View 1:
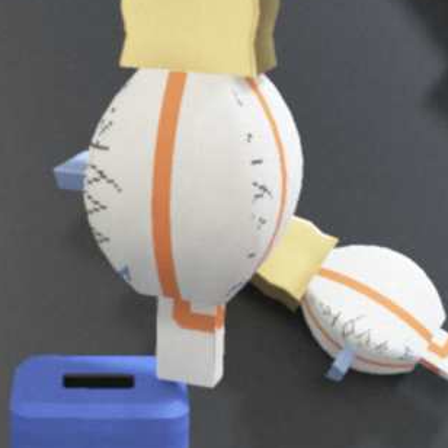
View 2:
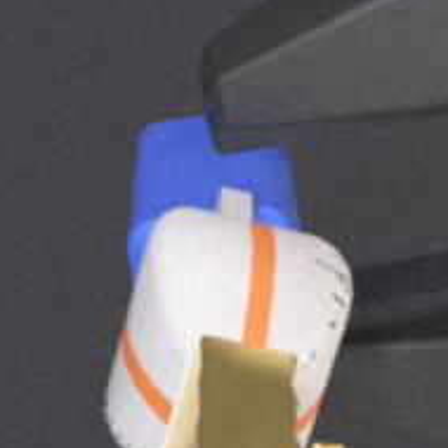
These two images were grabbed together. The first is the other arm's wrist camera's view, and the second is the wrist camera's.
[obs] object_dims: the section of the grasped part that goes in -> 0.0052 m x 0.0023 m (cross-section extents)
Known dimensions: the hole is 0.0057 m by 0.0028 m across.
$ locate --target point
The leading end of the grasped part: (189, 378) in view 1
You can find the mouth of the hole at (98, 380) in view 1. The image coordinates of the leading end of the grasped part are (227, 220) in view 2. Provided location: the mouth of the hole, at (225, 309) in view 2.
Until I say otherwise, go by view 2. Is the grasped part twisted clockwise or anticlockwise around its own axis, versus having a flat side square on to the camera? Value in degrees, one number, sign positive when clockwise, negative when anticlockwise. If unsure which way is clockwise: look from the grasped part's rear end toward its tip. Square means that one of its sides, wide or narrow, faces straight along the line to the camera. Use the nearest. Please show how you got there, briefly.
Across its tip, its midline runs from (212, 217) to (243, 224)
Square to the camera, that would run from (211, 220) to (244, 220)
So it's rolled about 14° clockwise
=> 14
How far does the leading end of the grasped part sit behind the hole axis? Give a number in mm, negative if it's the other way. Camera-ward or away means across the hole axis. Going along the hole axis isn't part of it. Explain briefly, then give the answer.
View 2: tip at (227, 220), hole at (225, 309)
View 1: tip at (189, 378), hole at (98, 380)
Let g be the gap along the axis, d the offset away from view 2's camera, and s the offset to the right in view 2
s ≈ 0.1 mm
In view 2 it looks -6.3 mm out along the axis: 0.49 g + 0.87 d = -6.3
In view 1 it looks 0.3 mm out along the axis: 0.92 g + 0.06 d - 0.4 s = 0.3
Solving: g = 0.9 mm, d = -7.7 mm
=> -7.7
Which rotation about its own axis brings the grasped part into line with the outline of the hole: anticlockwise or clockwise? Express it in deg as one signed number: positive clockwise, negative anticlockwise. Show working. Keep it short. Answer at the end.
Across its tip, its midline runs from (212, 217) to (243, 224)
Matched to the hole, that would run from (212, 222) to (243, 218)
So it's rolled about 23° clockwise
=> -23
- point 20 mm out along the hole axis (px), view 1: (100, 154)
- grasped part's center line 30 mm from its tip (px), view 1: (199, 22)
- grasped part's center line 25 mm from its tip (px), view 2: (226, 407)
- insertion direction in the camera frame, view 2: [0.01, -0.44, 0.90]
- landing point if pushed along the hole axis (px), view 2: (228, 215)
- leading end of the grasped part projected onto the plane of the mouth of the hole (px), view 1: (188, 387)
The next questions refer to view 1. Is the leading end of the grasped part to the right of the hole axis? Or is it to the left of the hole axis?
right
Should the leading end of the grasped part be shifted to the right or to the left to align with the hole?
left
